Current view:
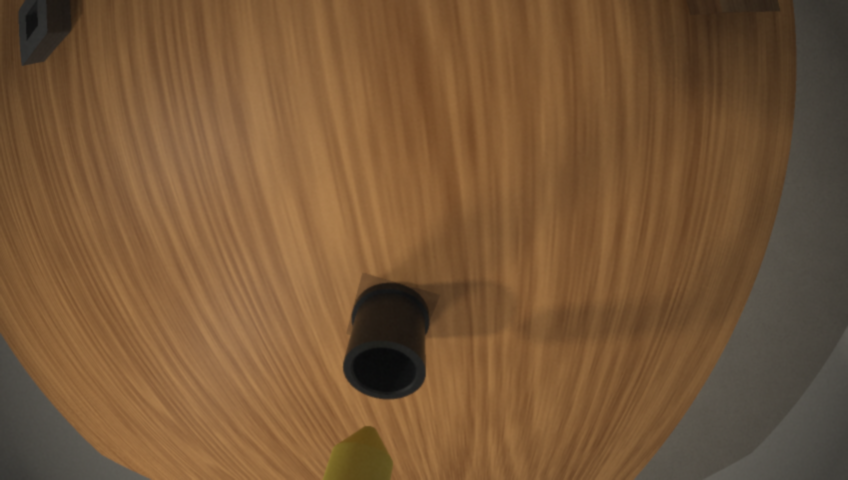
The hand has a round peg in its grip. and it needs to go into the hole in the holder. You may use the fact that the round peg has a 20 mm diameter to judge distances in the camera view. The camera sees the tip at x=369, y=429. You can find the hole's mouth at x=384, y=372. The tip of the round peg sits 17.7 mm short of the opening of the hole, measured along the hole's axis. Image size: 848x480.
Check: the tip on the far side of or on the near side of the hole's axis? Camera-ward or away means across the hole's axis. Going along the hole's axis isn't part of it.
far side
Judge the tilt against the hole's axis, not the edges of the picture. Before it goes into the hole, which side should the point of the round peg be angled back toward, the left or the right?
It should be angled back toward the left.
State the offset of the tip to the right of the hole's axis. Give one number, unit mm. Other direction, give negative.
-2.5
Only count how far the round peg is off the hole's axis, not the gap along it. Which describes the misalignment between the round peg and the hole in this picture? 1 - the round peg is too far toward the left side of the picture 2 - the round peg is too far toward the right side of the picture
1
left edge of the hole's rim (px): x=352, y=367
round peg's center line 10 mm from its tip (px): x=363, y=453
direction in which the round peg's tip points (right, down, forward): [0.09, -0.42, 0.90]
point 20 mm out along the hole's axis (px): x=379, y=415
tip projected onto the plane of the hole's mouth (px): x=374, y=392
